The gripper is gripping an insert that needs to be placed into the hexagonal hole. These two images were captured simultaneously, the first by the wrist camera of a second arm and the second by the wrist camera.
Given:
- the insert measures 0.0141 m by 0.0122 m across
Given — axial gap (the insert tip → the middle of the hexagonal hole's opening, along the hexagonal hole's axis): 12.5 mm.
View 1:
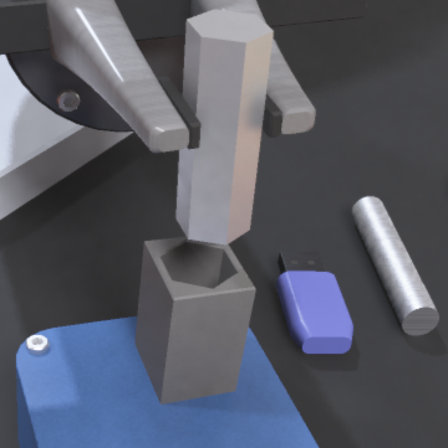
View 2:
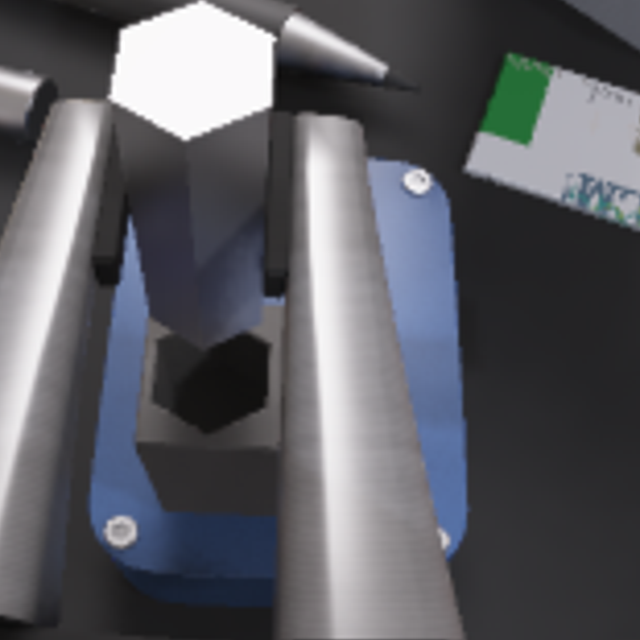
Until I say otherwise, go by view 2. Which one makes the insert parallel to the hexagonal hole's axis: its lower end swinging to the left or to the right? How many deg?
2° right
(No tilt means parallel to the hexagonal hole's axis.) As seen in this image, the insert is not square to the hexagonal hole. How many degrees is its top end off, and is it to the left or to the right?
2 degrees, to the right
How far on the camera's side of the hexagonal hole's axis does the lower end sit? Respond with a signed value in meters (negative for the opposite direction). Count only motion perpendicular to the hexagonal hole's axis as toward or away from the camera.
-0.0040
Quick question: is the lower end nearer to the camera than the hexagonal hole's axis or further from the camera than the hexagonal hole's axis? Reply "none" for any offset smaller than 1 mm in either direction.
further
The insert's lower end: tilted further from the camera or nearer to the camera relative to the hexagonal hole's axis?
further
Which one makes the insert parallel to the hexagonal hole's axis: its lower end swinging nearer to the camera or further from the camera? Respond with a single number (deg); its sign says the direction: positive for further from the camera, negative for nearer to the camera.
-2
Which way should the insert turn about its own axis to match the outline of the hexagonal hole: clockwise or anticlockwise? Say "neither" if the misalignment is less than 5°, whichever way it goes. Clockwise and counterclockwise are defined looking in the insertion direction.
neither
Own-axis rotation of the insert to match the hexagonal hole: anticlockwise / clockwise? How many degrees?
0°
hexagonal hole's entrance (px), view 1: (199, 263)
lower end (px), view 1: (212, 223)
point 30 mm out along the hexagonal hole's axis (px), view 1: (218, 130)
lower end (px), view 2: (207, 292)
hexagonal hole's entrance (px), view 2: (211, 372)
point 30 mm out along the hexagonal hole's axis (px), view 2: (186, 242)
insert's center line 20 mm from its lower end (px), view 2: (201, 194)
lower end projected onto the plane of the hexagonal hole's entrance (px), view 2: (215, 341)
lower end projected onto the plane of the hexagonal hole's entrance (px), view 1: (204, 276)
